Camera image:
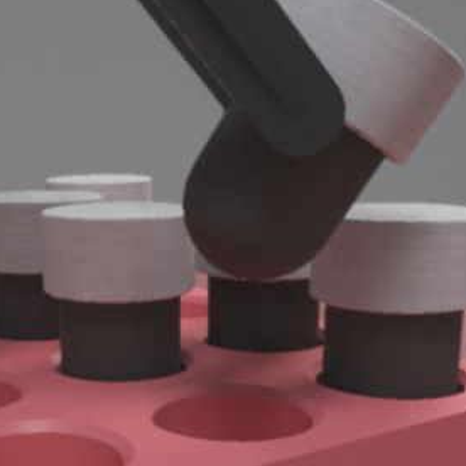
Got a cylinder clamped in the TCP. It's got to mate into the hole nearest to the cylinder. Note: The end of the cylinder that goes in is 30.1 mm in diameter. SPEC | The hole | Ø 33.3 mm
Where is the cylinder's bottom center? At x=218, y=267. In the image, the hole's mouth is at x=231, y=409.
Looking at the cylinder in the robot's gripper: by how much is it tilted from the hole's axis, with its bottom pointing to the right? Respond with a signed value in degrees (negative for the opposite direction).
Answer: -32.0
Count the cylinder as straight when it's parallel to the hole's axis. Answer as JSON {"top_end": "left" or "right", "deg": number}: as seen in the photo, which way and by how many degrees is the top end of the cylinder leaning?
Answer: {"top_end": "right", "deg": 32.0}
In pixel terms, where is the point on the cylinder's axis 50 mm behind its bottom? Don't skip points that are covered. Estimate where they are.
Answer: x=366, y=39
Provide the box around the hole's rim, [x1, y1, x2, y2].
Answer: [152, 385, 313, 438]
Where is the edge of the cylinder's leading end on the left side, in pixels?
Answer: x=205, y=259
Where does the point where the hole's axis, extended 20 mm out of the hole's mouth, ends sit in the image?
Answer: x=233, y=316
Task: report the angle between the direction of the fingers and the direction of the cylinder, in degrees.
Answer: 70.4°
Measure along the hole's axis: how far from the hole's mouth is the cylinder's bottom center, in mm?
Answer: 30.2 mm
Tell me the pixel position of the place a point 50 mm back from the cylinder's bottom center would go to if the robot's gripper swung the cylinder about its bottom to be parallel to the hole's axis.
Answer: x=221, y=0
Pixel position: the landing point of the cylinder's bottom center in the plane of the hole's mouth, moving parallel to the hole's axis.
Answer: x=216, y=410
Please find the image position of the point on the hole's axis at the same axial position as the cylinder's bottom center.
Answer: x=233, y=266
